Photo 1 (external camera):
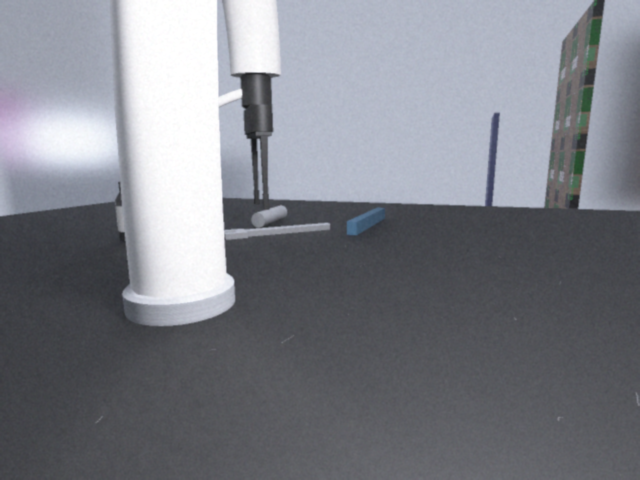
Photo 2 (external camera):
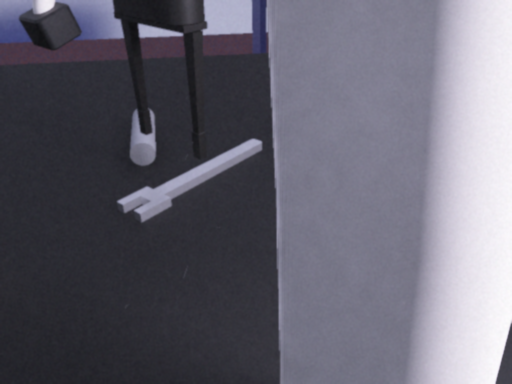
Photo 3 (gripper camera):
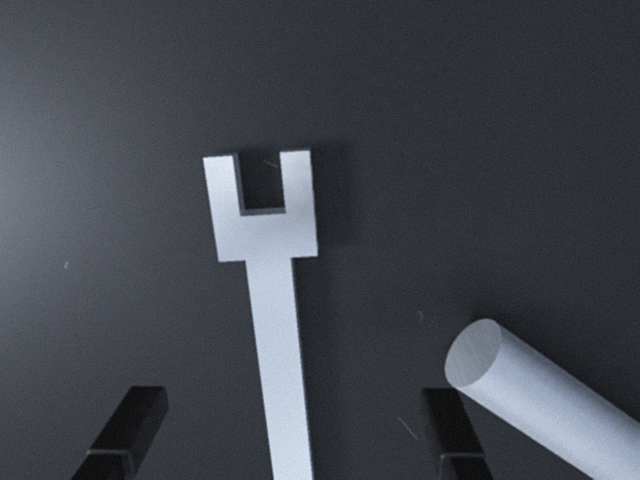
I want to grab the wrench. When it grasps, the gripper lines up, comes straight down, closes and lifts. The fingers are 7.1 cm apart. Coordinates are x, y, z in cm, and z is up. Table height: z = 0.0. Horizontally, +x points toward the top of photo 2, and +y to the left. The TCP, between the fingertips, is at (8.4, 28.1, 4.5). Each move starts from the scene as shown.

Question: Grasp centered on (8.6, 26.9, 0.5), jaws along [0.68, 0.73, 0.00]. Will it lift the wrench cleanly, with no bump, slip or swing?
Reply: Yes

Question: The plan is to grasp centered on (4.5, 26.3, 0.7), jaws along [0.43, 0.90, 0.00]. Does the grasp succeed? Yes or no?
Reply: No

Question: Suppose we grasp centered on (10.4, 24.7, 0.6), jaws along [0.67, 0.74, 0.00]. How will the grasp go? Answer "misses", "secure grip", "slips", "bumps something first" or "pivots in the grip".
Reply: secure grip
